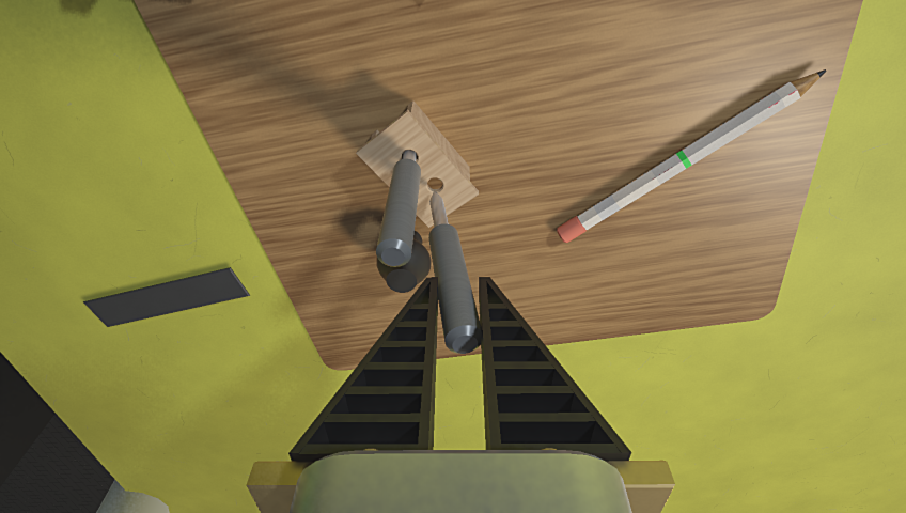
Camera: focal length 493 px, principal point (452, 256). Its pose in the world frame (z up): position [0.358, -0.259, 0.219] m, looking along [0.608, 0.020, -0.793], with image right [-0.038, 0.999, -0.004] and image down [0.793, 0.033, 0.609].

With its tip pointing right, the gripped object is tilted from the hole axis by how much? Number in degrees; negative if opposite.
-7

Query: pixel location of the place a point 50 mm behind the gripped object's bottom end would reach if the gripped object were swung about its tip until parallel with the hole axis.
(429, 261)

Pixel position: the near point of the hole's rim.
(435, 178)

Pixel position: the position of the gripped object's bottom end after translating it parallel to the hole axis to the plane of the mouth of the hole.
(434, 187)

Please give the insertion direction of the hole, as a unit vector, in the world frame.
[0.00, 0.00, -1.00]

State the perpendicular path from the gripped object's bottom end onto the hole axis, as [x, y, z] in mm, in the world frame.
[-1.2, 0.0, 0.0]

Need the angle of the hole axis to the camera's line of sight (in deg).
29 degrees

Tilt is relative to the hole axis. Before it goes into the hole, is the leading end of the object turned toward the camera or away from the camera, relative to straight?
away

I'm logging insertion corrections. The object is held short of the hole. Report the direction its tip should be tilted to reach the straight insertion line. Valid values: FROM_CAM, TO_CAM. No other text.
TO_CAM

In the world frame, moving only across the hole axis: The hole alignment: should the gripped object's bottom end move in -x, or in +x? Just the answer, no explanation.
-x

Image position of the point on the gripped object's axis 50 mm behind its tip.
(447, 256)

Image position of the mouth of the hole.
(434, 185)

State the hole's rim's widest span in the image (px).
16 px

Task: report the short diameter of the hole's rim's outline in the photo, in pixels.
14 px

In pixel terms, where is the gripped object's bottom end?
(434, 191)

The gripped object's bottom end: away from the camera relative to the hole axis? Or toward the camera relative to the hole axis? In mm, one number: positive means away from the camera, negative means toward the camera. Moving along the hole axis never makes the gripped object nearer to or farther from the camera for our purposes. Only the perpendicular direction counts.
1.2

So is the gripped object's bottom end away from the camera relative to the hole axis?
Yes

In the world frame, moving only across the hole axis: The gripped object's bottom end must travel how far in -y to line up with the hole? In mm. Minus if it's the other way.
0.0

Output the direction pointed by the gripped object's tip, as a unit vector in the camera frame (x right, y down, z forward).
[-0.12, -0.57, 0.81]

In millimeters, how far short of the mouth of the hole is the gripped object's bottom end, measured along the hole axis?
3.7 mm
